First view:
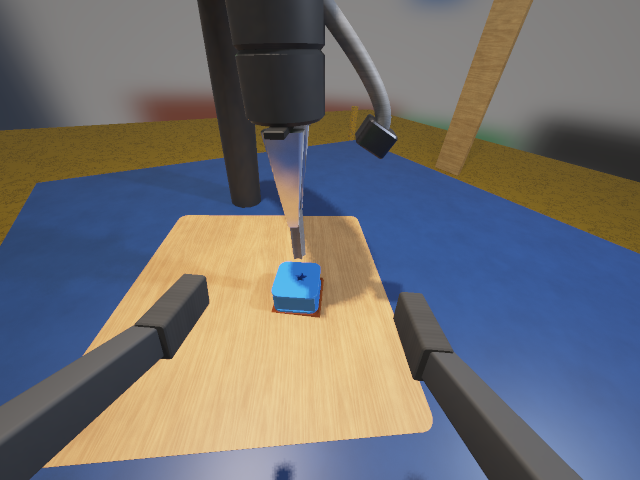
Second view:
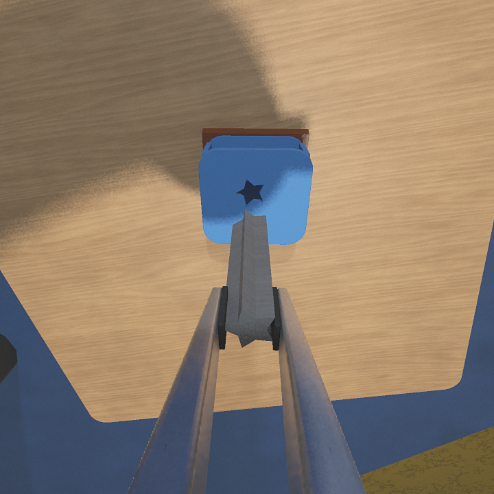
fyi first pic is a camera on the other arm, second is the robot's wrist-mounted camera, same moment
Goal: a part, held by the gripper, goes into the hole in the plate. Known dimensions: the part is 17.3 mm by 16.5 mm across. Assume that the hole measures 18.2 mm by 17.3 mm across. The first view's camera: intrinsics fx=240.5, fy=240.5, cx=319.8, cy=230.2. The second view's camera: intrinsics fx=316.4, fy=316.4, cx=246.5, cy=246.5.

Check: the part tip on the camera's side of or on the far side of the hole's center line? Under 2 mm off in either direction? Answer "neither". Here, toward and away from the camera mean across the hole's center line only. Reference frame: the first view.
neither
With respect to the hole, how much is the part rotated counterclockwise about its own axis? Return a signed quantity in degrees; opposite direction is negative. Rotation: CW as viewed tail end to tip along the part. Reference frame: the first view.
0
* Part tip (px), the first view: (299, 255)
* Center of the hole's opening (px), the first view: (300, 277)
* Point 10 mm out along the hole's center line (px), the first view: (300, 272)
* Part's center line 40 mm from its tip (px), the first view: (296, 231)
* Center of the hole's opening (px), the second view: (251, 193)
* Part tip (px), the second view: (250, 224)
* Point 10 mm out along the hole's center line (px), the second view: (251, 200)
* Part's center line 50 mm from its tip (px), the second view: (250, 290)
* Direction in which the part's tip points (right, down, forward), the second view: [0.01, -0.54, 0.84]
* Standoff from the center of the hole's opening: 40 mm
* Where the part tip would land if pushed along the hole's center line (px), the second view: (251, 193)
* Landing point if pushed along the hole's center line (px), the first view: (300, 277)
